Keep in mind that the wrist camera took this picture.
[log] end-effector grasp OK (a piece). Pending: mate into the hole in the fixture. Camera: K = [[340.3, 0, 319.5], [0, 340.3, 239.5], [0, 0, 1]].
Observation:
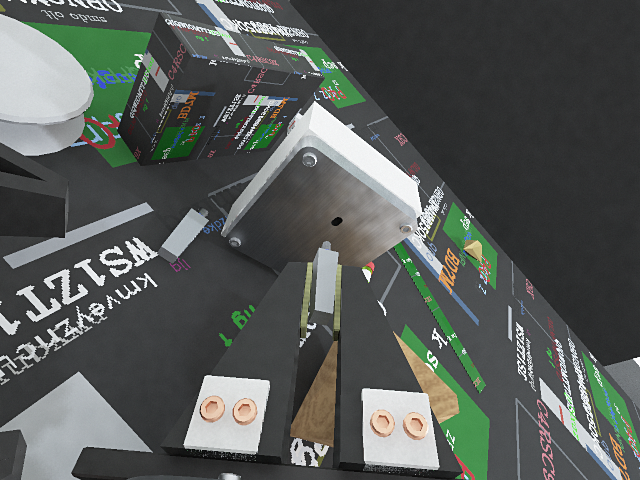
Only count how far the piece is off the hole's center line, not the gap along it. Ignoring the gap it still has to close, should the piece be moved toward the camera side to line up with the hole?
No
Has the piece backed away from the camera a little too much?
No
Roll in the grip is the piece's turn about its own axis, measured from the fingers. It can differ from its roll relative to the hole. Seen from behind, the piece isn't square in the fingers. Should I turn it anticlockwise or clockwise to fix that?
anticlockwise
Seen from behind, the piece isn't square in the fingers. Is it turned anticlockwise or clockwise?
clockwise
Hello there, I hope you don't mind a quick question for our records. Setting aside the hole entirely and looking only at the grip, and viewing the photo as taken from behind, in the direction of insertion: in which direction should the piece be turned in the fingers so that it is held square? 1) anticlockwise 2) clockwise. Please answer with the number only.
1
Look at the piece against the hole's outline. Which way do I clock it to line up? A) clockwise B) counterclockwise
A
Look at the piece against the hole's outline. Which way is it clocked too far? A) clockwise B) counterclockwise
B
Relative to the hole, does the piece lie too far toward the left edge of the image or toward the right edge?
It lies too far toward the left edge.
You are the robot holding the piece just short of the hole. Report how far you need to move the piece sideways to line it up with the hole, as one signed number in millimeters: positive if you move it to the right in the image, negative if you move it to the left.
+4.0 mm
